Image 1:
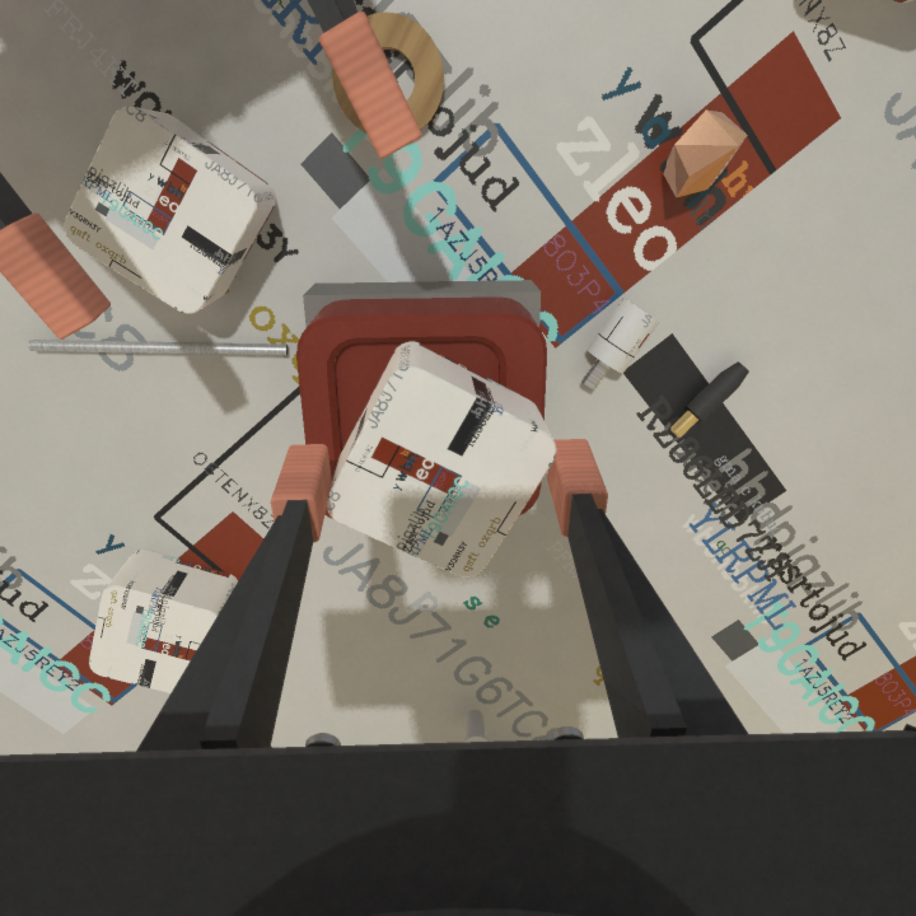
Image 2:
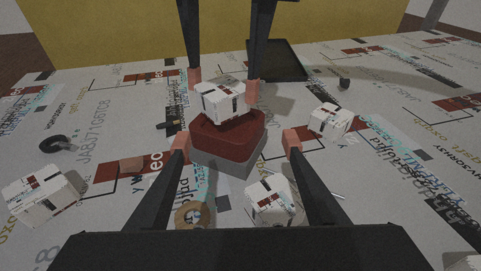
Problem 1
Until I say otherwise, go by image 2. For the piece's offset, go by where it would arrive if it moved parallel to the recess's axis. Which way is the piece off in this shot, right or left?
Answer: It's off to the left.
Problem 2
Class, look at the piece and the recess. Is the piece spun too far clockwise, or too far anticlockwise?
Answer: clockwise
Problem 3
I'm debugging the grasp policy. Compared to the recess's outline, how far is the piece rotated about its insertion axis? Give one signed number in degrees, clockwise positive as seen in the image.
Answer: 29°
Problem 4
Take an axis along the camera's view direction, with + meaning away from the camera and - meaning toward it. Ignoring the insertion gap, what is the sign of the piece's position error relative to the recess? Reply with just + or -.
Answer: +
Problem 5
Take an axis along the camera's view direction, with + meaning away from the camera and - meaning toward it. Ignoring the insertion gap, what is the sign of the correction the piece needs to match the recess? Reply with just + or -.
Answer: -
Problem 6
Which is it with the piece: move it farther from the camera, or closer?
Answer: Move it closer to the camera, 3.4 mm.
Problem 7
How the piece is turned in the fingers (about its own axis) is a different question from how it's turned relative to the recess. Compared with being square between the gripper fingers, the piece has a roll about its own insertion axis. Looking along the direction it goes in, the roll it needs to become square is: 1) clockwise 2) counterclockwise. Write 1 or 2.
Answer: 2
